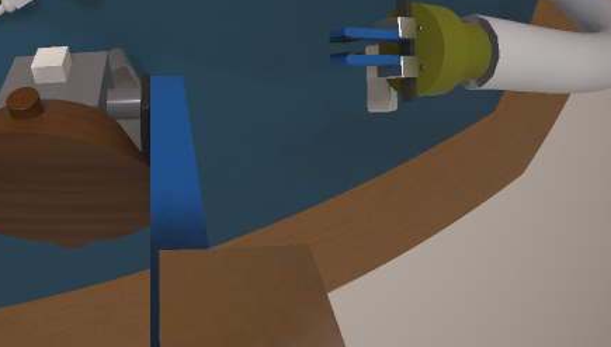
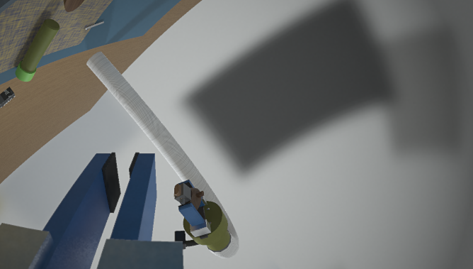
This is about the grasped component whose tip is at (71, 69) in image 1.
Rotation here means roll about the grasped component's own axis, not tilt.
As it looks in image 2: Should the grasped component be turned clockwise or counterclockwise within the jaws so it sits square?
counterclockwise
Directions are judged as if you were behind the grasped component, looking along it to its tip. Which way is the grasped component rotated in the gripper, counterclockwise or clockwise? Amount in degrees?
5 degrees counterclockwise
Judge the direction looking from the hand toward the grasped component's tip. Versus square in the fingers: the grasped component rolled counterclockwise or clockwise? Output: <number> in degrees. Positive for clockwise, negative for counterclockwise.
-5
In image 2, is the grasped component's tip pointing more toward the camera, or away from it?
toward
